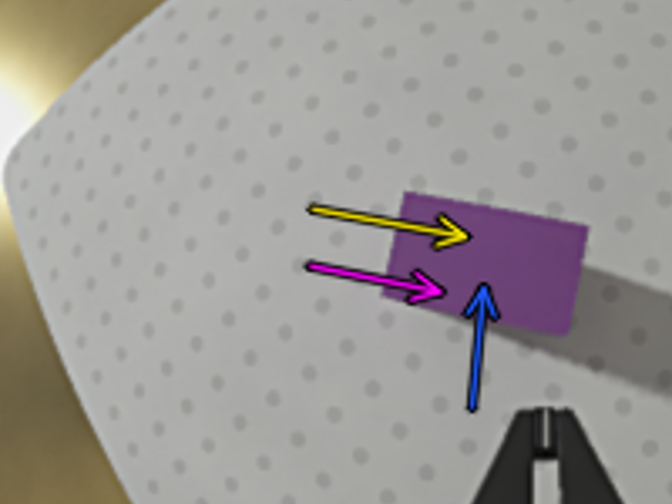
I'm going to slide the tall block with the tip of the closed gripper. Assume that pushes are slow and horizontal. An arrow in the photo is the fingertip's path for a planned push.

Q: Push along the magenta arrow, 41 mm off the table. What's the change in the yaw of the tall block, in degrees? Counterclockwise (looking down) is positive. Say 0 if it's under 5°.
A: 28
